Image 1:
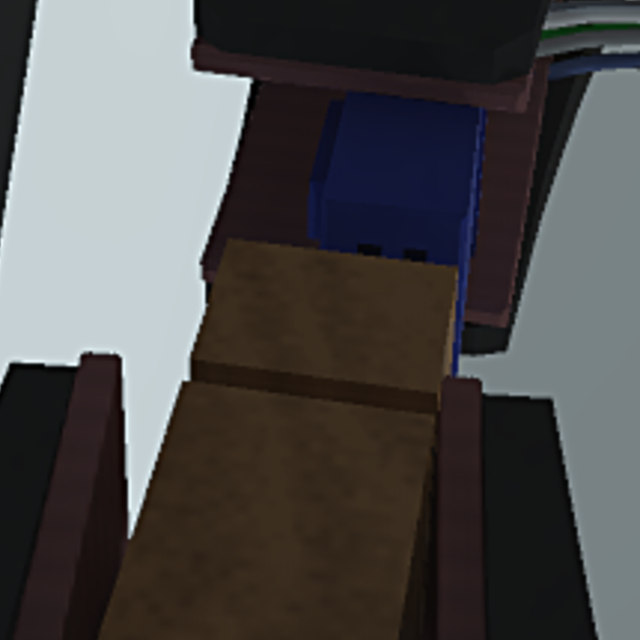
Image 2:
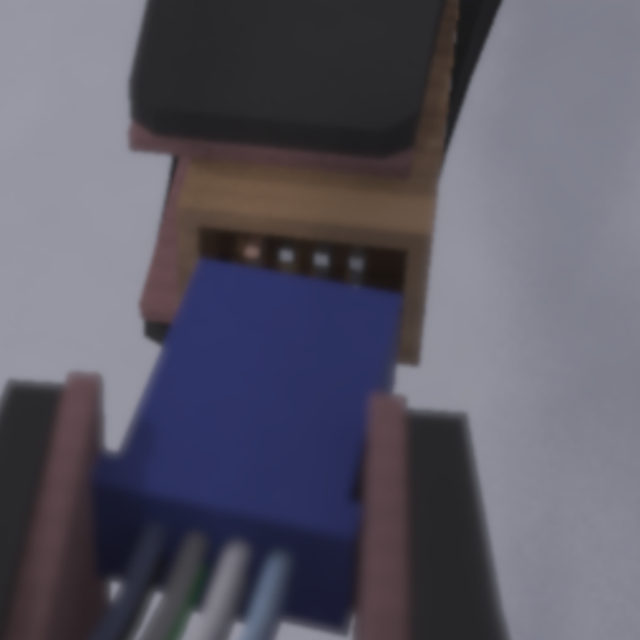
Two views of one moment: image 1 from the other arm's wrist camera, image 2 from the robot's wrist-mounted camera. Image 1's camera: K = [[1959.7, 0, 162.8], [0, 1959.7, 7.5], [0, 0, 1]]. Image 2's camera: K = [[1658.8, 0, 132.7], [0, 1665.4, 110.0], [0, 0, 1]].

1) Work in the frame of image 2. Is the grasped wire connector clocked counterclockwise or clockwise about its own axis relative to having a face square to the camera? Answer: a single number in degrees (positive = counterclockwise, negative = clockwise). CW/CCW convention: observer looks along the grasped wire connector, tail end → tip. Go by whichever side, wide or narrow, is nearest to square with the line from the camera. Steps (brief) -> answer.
Across its tip, its midline runs from (201, 299) to (399, 336)
Square to the camera, that would run from (203, 284) to (396, 351)
So it's rolled about 12° counterclockwise
Final answer: 12
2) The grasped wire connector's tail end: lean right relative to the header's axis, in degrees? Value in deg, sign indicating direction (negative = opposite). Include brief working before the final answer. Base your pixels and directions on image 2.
Tip at (299, 317)
10 mm back along its center line: (254, 451)
If it were straight, that would be at (272, 450)
The difference has a component of 17.6 px left
At about 20.27 px/mm, that's 17.6 / 20.27 = 0.9 mm
Its tail end leans asin(0.9 / 10) = 5° that way, so its tip points right
Final answer: -5
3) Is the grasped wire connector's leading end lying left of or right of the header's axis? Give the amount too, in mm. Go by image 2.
0.3 mm right
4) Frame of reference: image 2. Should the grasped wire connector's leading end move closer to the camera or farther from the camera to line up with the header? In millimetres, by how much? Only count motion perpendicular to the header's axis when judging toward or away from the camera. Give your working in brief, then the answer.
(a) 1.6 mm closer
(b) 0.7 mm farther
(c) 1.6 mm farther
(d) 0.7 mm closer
Image 2: tip at (299, 317), header at (299, 287)
Image 1: tip at (388, 312), header at (337, 380)
Let g be the gap along the axis, d the offset away from image 2's camera, and s the offset to the right in image 2
s ≈ 0.3 mm
In image 2 it looks 1.6 mm out along the axis: 0.65 g + 0.76 d = 1.6
In image 1 it looks 3.5 mm out along the axis: 0.68 g - 0.19 d + 0.71 s = 3.5
Solving: g = 4.4 mm, d = -1.6 mm
Final answer: c
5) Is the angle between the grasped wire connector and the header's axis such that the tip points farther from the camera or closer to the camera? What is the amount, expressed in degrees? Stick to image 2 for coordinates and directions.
3° closer
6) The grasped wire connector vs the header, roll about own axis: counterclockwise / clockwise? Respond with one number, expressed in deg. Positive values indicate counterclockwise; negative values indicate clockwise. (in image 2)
0
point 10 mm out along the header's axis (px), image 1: (369, 241)
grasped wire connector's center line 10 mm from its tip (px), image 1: (407, 198)
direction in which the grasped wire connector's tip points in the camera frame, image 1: [-0.19, 0.43, -0.88]
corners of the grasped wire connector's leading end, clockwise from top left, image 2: (200, 255), (403, 291), (396, 380), (202, 342)
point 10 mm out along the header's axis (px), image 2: (274, 410)
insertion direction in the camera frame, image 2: [0.21, -0.55, 0.81]
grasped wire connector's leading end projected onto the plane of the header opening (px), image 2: (309, 266)
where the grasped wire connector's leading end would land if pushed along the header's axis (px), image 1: (375, 377)
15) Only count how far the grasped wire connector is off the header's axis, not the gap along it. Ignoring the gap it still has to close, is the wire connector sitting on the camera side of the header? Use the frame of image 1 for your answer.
Yes
